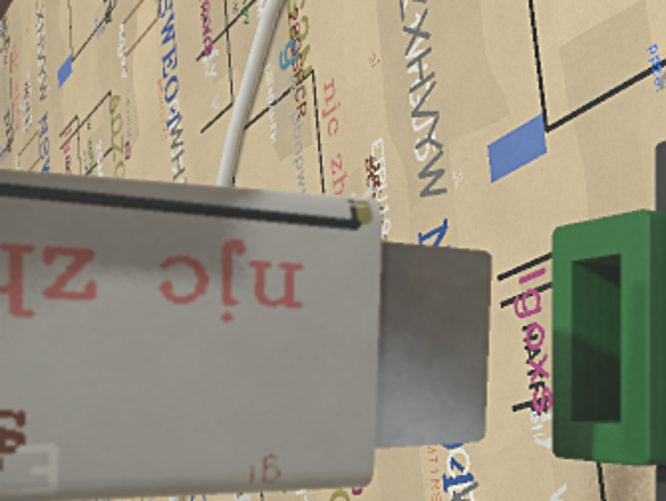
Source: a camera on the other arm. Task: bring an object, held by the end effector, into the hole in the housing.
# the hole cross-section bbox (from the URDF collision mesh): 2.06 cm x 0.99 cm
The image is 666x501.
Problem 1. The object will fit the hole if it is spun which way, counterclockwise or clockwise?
counterclockwise

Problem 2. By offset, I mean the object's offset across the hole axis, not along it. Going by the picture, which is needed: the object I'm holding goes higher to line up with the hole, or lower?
higher

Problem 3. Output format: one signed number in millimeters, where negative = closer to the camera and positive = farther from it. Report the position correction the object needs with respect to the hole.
1.6

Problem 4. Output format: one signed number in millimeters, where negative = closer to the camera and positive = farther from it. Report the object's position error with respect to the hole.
-1.6
